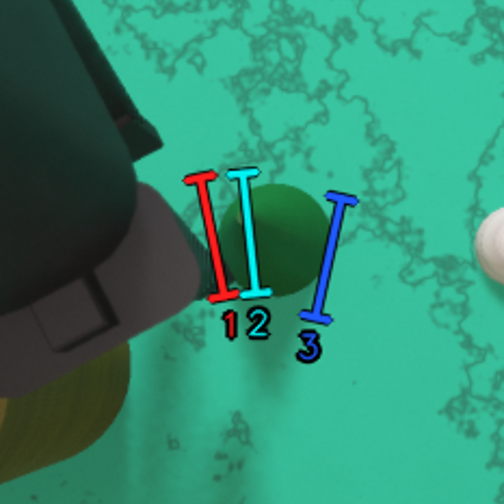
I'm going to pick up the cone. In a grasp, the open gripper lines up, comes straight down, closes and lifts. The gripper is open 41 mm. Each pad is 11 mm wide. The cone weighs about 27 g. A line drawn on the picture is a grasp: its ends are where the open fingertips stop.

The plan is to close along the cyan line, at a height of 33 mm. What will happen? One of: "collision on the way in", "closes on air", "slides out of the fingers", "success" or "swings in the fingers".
success
